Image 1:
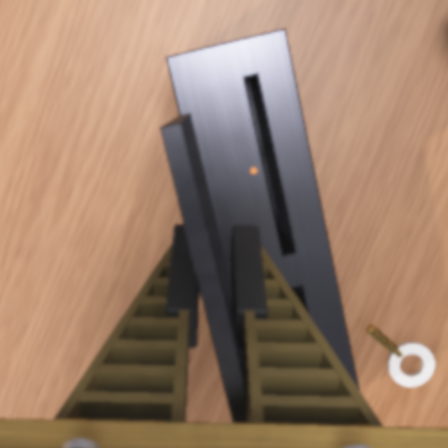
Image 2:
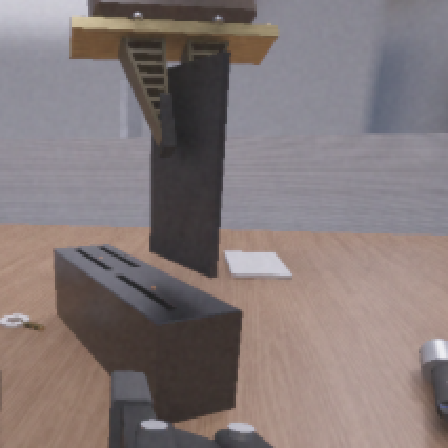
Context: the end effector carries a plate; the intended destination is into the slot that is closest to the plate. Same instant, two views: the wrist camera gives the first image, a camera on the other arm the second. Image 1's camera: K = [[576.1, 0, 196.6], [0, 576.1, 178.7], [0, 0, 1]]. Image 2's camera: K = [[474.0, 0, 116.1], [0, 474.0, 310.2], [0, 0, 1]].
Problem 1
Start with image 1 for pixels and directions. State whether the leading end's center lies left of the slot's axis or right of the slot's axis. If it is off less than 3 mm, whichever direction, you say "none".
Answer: Left
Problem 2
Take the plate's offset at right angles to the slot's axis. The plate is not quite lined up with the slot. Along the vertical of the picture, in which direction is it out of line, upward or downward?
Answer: Downward
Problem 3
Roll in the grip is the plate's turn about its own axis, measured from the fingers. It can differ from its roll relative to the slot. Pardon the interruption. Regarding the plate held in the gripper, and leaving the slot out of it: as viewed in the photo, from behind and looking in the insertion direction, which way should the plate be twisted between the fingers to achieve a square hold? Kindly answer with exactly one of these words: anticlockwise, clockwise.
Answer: clockwise
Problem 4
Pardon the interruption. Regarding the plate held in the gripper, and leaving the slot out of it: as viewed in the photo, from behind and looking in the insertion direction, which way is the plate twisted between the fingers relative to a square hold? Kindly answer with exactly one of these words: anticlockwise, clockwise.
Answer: anticlockwise
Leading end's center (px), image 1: (207, 206)
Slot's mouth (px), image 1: (270, 166)
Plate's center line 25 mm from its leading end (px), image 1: (208, 224)
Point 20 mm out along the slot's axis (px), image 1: (279, 175)
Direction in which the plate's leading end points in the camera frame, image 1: [0.01, -0.13, 0.99]
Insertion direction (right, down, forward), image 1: [0.01, -0.13, 0.99]
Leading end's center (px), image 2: (179, 263)
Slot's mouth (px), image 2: (142, 290)
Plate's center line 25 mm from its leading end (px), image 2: (181, 207)
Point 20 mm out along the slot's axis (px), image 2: (143, 244)
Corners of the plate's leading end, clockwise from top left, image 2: (149, 252), (155, 251), (217, 277), (210, 278)
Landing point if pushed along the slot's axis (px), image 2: (179, 281)
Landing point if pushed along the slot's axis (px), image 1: (206, 201)
